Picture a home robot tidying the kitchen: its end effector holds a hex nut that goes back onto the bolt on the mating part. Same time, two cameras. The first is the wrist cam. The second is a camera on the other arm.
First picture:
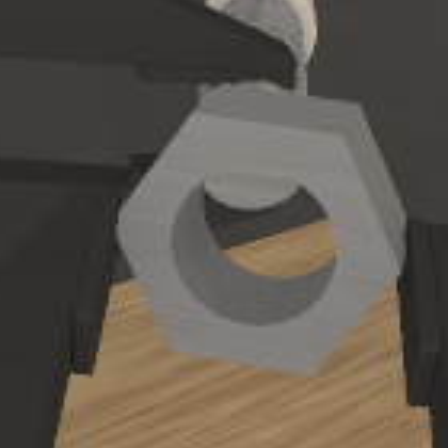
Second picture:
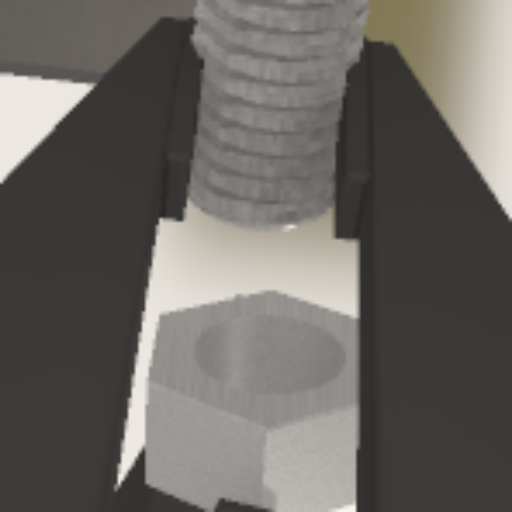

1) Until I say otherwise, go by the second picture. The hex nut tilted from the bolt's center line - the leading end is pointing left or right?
left
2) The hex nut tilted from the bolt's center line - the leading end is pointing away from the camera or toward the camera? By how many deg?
10 deg away
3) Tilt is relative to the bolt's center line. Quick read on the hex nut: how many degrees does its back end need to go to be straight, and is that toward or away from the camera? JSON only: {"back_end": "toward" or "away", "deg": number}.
{"back_end": "away", "deg": 10}
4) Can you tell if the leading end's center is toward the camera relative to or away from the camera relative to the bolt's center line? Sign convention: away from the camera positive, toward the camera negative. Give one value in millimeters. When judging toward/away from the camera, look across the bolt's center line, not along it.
+3.3
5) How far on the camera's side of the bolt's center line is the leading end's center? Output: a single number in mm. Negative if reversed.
-3.3
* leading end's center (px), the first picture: (277, 206)
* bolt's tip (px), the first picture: (250, 155)
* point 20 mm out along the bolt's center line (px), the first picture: (246, 218)
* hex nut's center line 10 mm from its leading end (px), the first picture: (260, 236)
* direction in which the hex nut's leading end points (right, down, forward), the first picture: [0.19, -0.27, 0.94]
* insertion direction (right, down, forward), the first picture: [0.02, -0.36, 0.93]
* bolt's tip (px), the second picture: (258, 186)
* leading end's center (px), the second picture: (269, 353)
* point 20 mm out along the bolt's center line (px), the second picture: (237, 337)
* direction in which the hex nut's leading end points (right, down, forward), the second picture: [0.05, -0.96, -0.28]
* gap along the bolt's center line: 24.5 mm
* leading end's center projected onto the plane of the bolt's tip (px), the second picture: (297, 172)
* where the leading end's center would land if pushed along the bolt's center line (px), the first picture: (278, 130)
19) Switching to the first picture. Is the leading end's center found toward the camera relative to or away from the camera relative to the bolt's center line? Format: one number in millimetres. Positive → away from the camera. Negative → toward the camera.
-3.6
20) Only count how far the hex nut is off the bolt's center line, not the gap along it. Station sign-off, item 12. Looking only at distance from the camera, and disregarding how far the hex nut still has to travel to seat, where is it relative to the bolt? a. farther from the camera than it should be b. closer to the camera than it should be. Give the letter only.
b
